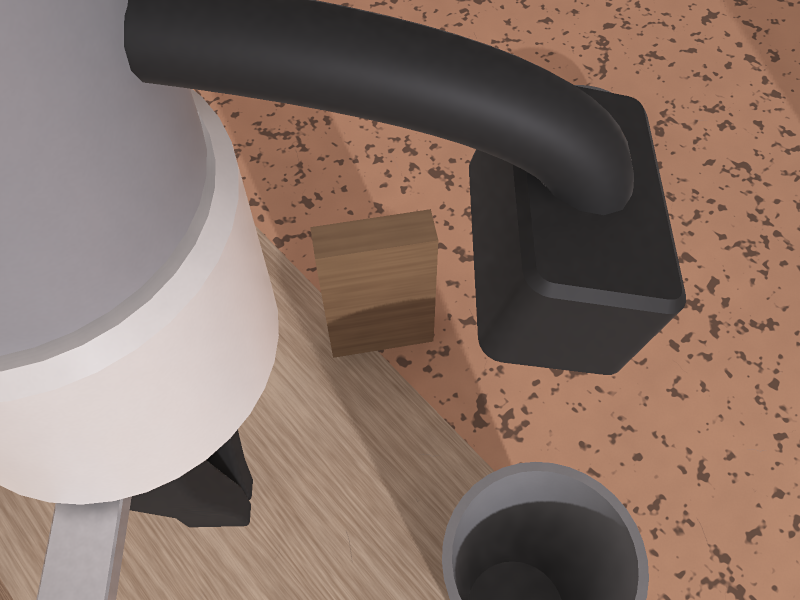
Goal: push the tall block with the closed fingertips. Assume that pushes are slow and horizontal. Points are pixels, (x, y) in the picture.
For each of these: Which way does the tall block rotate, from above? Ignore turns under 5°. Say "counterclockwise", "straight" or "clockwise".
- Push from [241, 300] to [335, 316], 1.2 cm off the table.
straight
